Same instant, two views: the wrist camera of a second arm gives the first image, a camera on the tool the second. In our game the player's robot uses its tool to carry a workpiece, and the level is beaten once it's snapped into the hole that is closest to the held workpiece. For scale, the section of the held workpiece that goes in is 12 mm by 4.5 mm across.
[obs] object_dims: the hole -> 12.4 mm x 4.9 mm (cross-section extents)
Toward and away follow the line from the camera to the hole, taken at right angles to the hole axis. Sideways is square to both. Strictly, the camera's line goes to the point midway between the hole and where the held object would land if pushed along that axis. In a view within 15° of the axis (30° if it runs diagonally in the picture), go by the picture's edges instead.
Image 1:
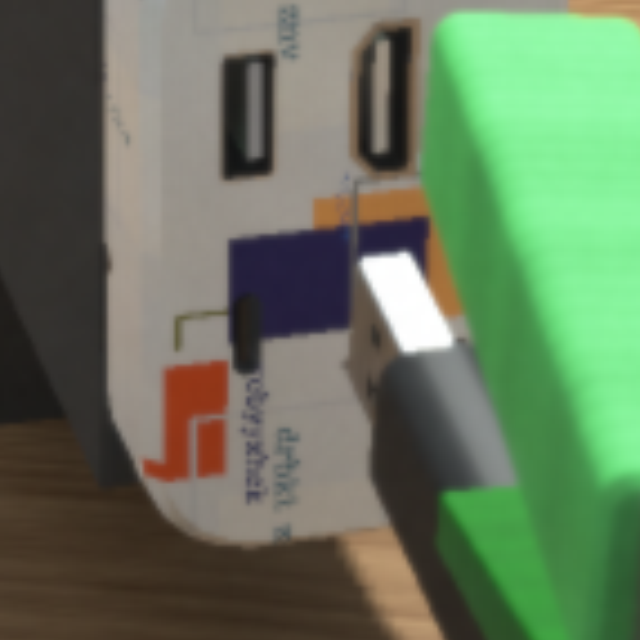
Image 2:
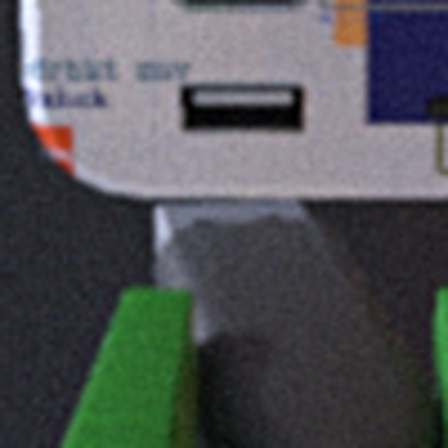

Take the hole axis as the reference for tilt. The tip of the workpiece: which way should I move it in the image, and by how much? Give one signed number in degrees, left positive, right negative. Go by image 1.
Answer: 6°

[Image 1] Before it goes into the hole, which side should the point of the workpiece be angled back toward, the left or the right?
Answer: It should be angled back toward the left.

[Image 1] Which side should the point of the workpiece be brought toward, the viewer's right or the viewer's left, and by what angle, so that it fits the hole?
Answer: The viewer's left, 6°

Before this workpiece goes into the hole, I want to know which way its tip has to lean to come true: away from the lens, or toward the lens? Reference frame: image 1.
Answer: Away from the lens
